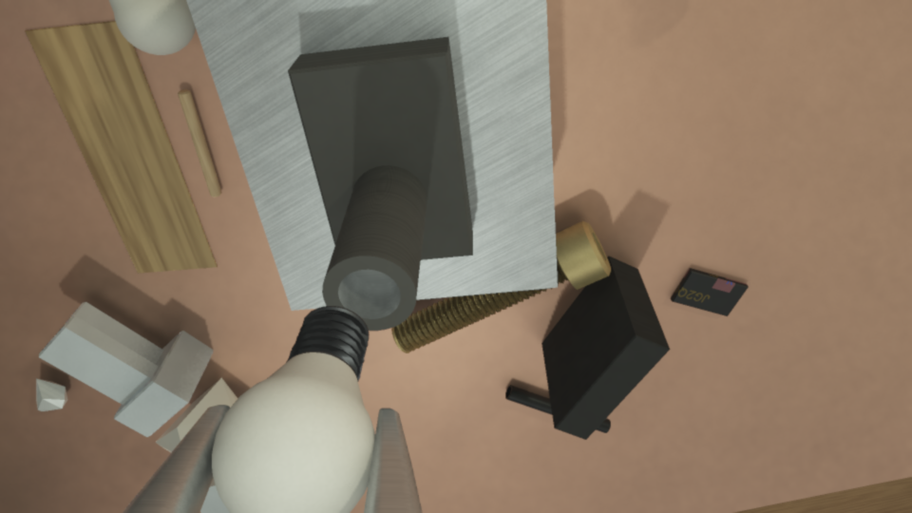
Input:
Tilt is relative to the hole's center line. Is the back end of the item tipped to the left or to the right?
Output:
left
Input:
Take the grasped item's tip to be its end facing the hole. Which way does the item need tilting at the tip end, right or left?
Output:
Left
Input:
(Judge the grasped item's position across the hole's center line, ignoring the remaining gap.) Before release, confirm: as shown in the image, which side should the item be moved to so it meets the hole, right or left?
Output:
Right
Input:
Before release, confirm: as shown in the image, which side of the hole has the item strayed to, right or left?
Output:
Left
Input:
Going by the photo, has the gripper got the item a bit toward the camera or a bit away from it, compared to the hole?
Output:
A bit toward the camera, 5.4 mm.
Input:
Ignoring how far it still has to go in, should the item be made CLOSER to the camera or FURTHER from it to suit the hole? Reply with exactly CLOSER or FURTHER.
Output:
FURTHER
